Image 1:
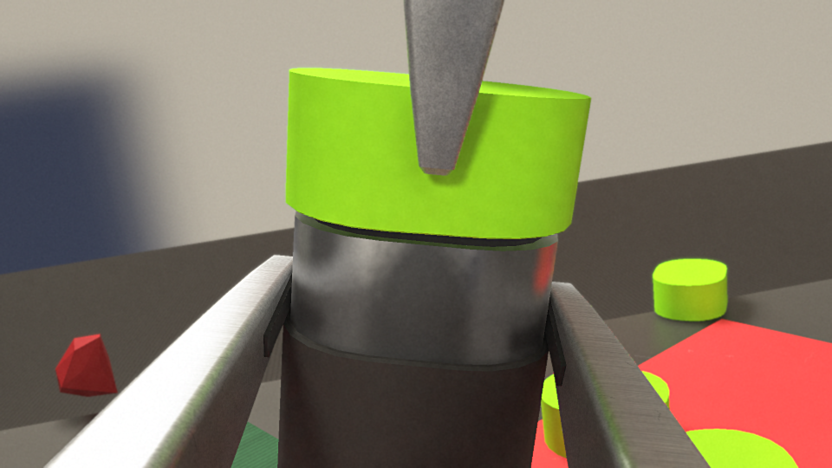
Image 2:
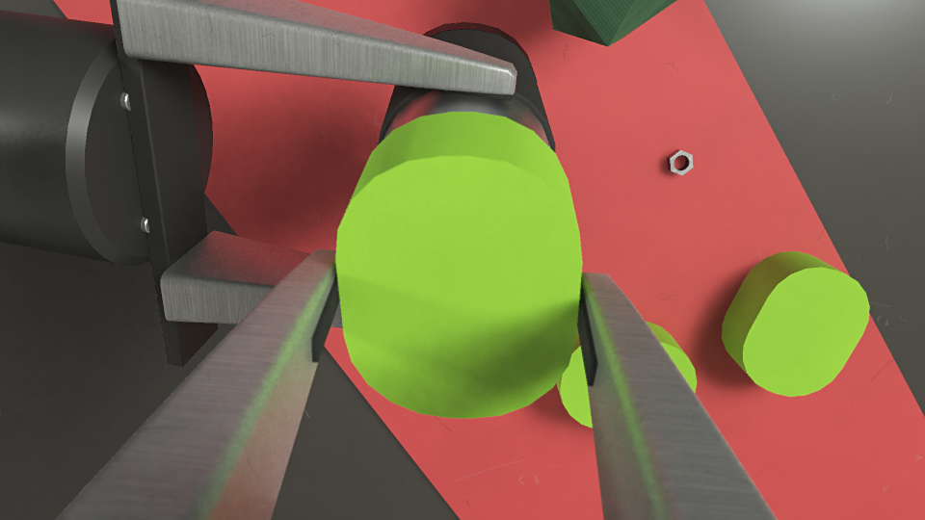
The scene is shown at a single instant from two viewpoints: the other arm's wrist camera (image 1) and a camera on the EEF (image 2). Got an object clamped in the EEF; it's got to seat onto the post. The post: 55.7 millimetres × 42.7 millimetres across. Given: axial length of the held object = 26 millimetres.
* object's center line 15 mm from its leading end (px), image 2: [460, 273]
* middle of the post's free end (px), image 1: [426, 219]
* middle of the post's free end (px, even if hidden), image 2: [463, 234]
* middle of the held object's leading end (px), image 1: [427, 204]

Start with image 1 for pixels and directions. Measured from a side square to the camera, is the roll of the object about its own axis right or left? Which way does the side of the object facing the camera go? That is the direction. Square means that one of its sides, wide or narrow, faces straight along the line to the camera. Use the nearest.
right
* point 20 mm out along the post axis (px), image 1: [435, 126]
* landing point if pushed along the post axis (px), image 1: [426, 219]

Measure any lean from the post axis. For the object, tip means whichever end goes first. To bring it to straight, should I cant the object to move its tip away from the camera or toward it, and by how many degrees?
Tip toward the camera, 2°

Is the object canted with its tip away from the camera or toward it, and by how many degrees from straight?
Tip away from the camera, 2°
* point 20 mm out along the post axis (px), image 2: [462, 278]

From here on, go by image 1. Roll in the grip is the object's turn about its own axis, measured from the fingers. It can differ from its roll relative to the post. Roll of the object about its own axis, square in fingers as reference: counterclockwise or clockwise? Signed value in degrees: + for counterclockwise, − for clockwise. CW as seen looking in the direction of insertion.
5

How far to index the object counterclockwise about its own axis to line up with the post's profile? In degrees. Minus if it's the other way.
-5
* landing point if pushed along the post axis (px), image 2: [463, 233]
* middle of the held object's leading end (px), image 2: [463, 240]
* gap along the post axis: 3.3 mm
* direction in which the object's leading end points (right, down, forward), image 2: [0.05, -0.49, 0.87]

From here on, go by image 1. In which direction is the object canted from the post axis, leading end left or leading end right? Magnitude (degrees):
0 deg
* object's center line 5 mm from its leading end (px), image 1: [429, 181]

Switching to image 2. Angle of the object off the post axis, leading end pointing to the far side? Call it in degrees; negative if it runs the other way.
0
